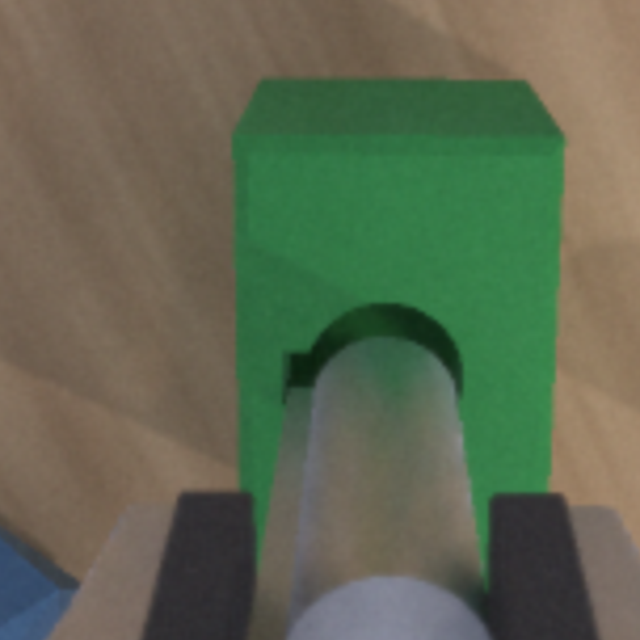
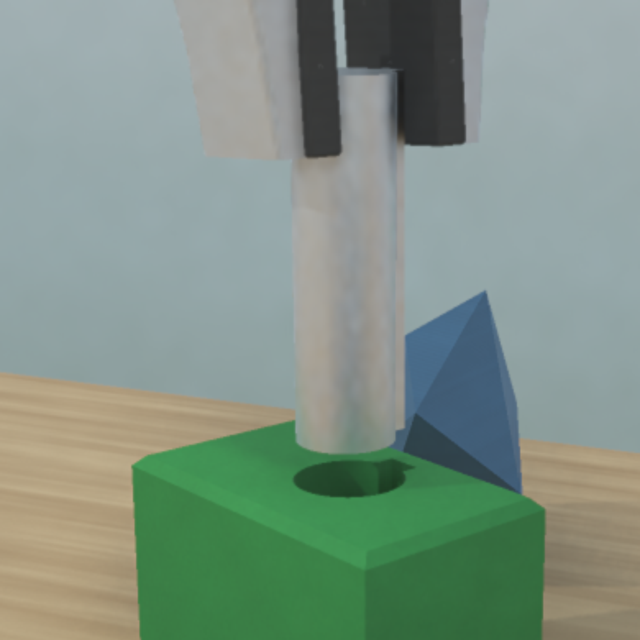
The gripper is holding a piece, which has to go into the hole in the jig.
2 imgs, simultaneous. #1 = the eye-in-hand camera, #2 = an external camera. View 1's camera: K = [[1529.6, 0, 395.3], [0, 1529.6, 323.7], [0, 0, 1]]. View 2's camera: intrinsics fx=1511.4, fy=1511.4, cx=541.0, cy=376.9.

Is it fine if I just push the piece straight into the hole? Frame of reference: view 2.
Yes. It's lined up and straight, so push it straight in.
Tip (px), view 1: (384, 405)
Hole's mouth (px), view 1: (384, 378)
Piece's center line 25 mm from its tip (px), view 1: (385, 493)
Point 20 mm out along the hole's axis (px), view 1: (385, 440)
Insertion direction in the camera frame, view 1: [-0.01, -0.29, 0.96]
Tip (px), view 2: (346, 438)
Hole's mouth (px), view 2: (349, 478)
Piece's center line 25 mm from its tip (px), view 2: (344, 290)
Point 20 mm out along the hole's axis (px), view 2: (348, 361)
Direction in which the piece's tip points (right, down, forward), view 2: [-0.03, 0.96, 0.27]
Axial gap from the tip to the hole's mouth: 6.7 mm
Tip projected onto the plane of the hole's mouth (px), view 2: (346, 476)
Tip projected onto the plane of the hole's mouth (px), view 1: (384, 386)
